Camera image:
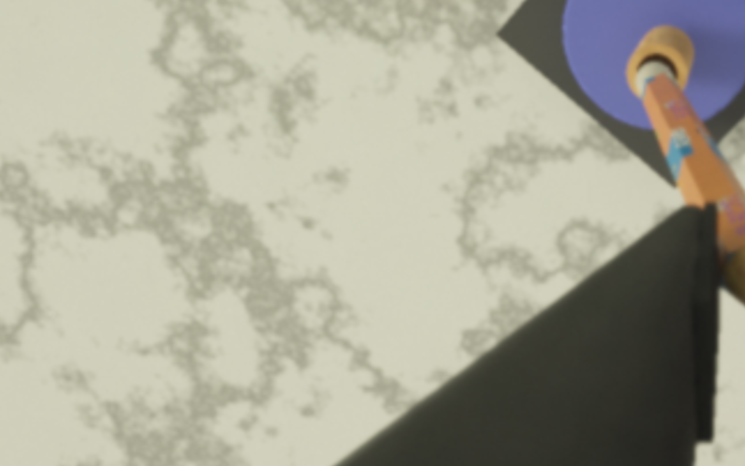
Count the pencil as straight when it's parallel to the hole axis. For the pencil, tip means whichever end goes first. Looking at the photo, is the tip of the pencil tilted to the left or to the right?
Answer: To the left.

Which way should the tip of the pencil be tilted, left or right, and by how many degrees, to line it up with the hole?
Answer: Right, 11 degrees

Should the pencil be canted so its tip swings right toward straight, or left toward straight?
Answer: Right
